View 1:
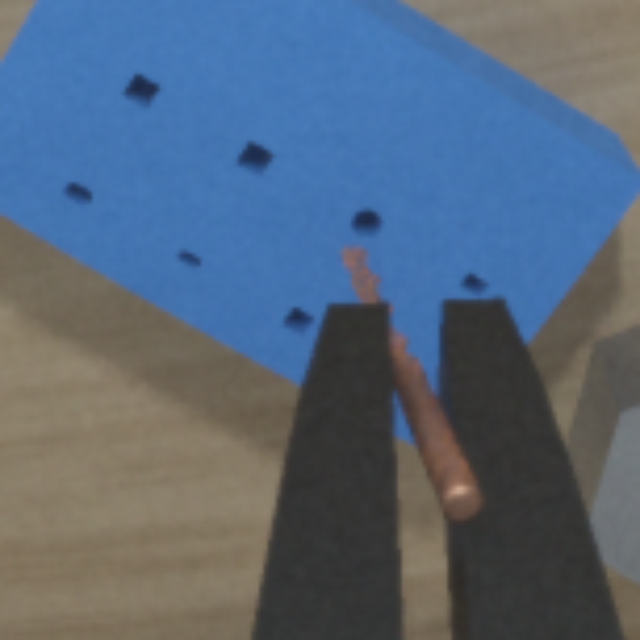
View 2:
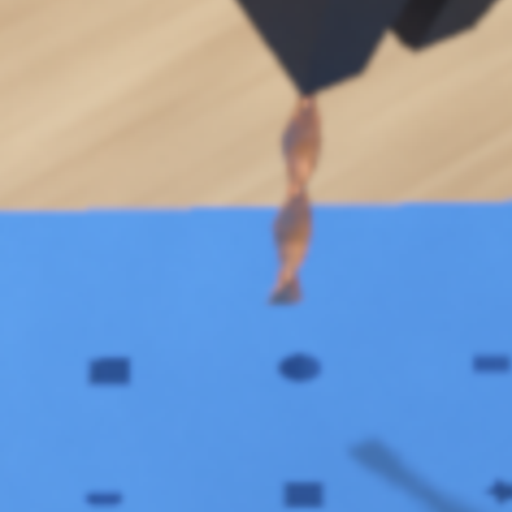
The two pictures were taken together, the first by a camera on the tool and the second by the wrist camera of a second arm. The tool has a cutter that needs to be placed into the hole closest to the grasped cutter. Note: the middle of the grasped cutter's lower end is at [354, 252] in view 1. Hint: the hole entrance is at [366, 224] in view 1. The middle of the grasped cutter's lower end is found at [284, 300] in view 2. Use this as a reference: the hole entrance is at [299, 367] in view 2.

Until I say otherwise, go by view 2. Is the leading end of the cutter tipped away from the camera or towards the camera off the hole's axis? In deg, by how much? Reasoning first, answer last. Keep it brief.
If it were straight, the cutter would be seen about 51° from end-on
It's seen about 58° from end-on
Its back end leans 58 - 51 = 7° away from the camera, so its leading end points towards the camera
Answer: Towards, 7°
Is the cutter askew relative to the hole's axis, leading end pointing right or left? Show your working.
Leading end at [284, 300]
10 mm back along its center line: [295, 193]
If it were straight, that would be at [283, 201]
The difference has a component of 12.5 px right
At about 12.83 px/mm, that's 12.5 / 12.83 = 1.0 mm
Its back end leans asin(1.0 / 10) = 6° that way, so its leading end points left
Answer: Left
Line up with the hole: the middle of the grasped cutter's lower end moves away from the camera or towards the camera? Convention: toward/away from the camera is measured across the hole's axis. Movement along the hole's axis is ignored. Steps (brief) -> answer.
View 2: leading end at [284, 300], hole at [299, 367]
View 1: leading end at [354, 252], hole at [366, 224]
Let g be the gap along the axis, d the offset away from view 2's camera, and s the offset to the right in view 2
s ≈ -1.2 mm
In view 2 it looks 5.4 mm out along the axis: 0.77 g + 0.64 d = 5.4
In view 1 it looks 3.2 mm out along the axis: 0.38 g - 0.75 d + 0.54 s = 3.2
Solving: g = 7.9 mm, d = -1.1 mm
Answer: Away
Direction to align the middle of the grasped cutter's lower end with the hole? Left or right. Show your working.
Leading end at [284, 300], hole at [299, 367]
Gap along the axis ≈ 7.9 mm
Pushed straight in, it lands at [285, 376]
Its miss has a component of 14.3 px left
Scale that way ≈ 12.26 px/mm
Offset = 14.3 / 12.26 = 1.2 mm
Answer: Right
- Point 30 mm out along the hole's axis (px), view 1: [371, 338]
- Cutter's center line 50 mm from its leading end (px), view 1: [449, 474]
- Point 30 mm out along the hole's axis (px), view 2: [297, 66]
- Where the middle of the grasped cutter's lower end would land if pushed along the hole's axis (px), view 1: [353, 226]
